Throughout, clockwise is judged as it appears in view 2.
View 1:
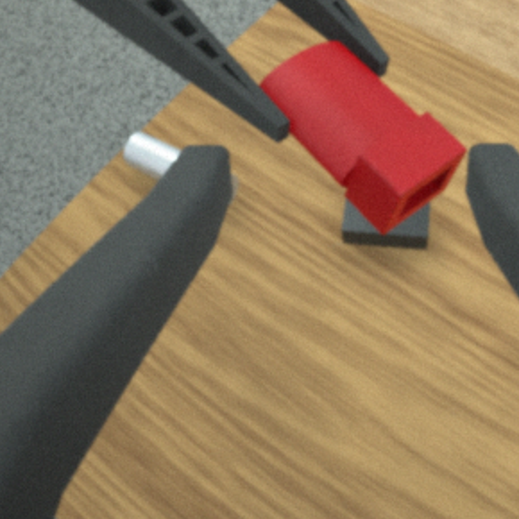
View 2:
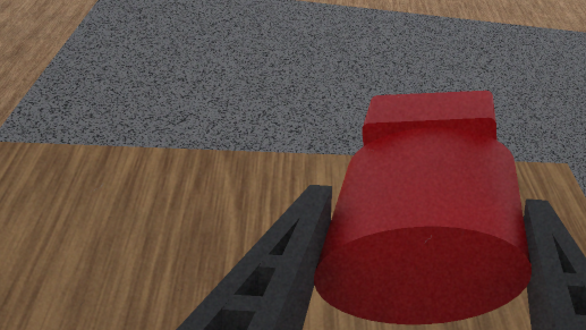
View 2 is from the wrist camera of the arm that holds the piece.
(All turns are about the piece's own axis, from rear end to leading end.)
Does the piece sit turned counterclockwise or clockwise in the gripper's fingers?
counterclockwise
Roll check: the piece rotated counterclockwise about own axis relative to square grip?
yes
